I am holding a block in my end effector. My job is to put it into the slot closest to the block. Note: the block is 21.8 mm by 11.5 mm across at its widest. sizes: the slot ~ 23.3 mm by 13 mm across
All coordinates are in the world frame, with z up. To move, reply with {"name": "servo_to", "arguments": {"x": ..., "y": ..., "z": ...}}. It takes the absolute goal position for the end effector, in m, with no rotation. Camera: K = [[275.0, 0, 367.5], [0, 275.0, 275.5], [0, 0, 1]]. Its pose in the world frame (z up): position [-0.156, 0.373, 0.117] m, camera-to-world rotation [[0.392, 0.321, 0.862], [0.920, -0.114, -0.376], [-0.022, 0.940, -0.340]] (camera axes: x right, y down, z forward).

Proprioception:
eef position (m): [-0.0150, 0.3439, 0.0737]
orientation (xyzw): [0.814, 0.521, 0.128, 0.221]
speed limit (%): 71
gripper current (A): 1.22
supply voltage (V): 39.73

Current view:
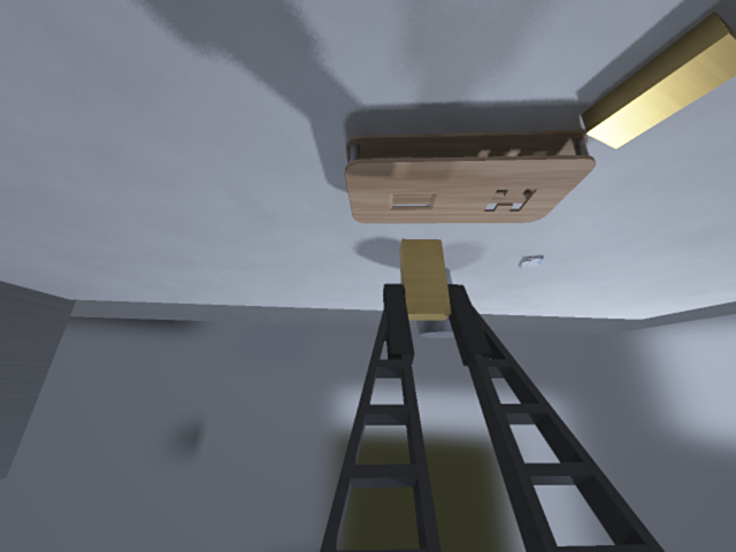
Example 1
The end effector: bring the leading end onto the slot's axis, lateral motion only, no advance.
{"name": "servo_to", "arguments": {"x": -0.0154, "y": 0.3405, "z": 0.0737}}
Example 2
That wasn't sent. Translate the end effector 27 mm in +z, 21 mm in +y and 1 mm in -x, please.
{"name": "servo_to", "arguments": {"x": -0.0160, "y": 0.3649, "z": 0.1007}}
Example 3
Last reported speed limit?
71%
